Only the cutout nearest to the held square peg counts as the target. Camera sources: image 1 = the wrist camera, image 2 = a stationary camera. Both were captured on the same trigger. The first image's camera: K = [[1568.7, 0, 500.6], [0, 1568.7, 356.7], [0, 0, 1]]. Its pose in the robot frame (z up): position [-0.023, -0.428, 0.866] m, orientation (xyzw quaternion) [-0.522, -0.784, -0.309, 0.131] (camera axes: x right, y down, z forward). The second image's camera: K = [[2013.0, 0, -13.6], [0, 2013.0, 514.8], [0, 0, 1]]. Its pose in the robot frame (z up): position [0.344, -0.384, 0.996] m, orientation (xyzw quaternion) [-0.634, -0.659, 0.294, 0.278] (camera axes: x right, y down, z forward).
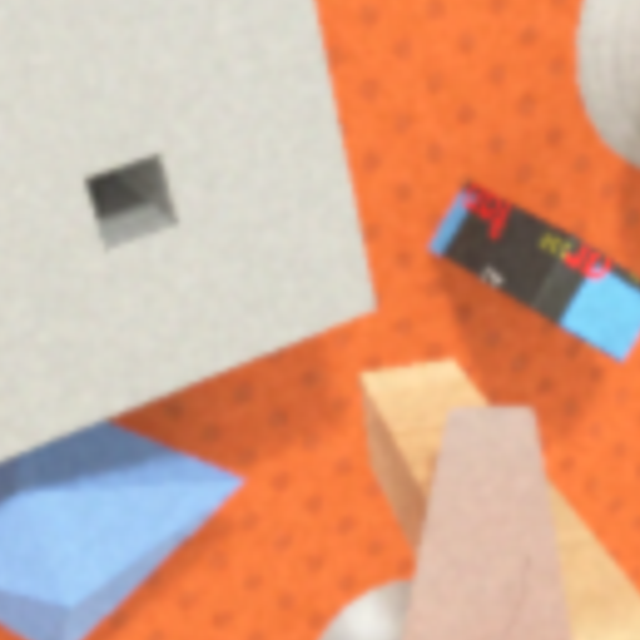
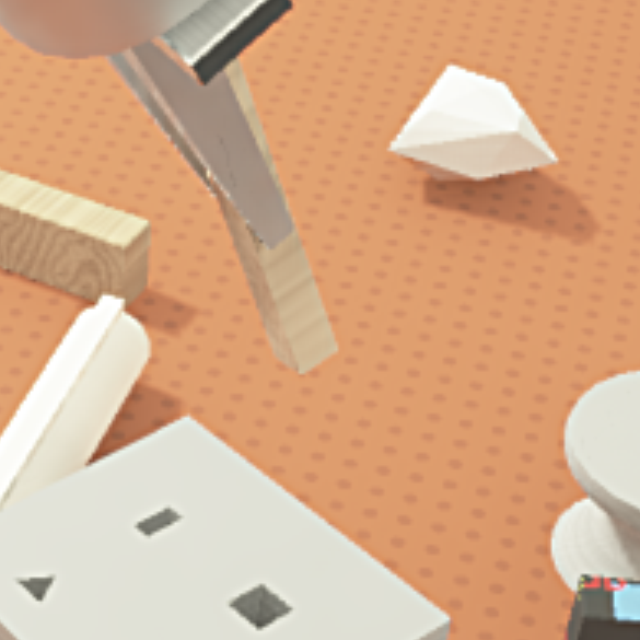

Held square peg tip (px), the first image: (410, 411)
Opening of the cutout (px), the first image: (133, 202)
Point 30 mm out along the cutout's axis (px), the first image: (216, 268)
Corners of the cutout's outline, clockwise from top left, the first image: (84, 178), (160, 153), (179, 225), (105, 252)
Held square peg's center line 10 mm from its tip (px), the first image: (428, 439)
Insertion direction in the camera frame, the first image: [-0.53, -0.35, 0.77]
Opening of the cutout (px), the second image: (260, 606)
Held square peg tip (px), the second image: (306, 354)
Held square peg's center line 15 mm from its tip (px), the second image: (287, 300)
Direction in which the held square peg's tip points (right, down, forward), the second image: [0.36, 0.69, 0.62]
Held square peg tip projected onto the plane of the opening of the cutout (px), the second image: (274, 607)
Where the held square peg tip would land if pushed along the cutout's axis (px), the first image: (153, 211)
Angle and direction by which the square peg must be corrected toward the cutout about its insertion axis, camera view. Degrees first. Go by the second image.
8° counterclockwise
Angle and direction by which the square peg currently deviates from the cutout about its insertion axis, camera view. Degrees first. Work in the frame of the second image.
8° clockwise
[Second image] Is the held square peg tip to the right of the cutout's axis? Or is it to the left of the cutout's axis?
Right
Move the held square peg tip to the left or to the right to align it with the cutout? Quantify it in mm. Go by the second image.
3 mm left
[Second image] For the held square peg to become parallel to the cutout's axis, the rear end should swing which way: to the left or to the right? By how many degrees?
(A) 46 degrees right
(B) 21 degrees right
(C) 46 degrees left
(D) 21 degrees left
B
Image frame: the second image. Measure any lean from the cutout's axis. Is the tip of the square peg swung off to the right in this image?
Yes.
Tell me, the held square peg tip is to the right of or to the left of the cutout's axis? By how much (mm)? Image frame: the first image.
3 mm right
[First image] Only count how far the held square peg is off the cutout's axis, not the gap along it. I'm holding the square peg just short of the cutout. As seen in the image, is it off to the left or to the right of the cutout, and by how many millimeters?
To the right, 3 mm
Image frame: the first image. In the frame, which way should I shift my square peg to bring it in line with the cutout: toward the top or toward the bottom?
top
